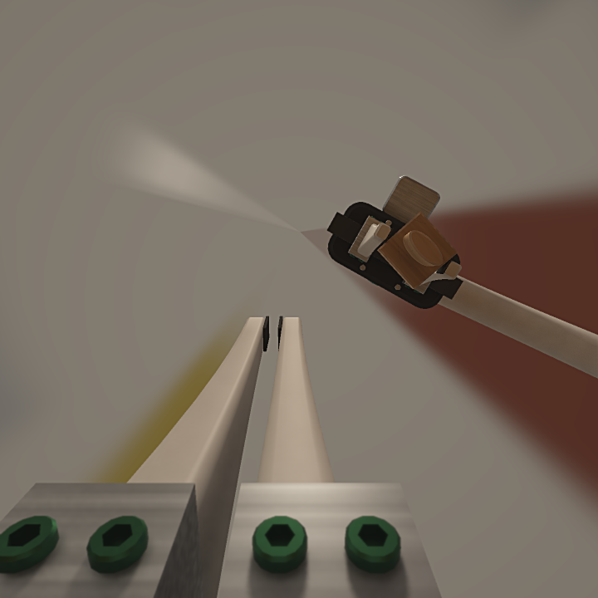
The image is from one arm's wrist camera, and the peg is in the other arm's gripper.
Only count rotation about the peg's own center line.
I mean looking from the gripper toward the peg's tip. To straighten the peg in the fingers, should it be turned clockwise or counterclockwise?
clockwise

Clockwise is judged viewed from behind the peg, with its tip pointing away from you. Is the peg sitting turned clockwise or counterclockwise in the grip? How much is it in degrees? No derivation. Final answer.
18° counterclockwise

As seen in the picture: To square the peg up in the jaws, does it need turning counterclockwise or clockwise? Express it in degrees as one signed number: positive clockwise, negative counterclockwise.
-18

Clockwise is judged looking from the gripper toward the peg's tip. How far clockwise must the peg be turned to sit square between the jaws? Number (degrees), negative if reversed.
18
